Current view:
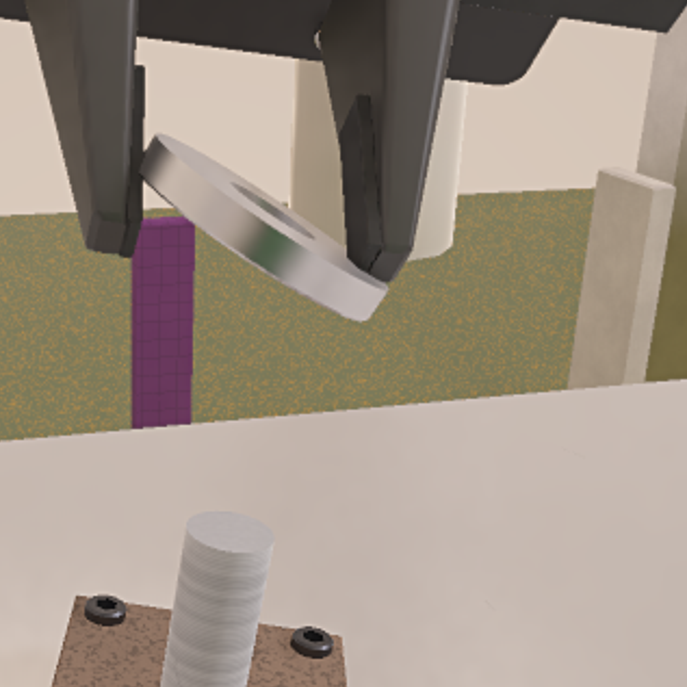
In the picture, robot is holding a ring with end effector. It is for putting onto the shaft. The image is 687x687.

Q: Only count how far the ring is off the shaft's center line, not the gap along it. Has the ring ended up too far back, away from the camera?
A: Yes
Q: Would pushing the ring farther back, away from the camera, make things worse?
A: Yes
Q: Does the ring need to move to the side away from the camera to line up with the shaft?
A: No
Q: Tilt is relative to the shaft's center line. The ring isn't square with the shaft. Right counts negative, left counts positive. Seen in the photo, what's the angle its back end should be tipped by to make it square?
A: 24°
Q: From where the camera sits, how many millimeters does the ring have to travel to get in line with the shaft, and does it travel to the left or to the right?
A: 3.0 mm, to the right
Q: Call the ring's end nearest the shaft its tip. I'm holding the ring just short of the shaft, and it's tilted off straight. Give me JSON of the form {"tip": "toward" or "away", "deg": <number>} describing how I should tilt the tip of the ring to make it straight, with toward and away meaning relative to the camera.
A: {"tip": "away", "deg": 7}
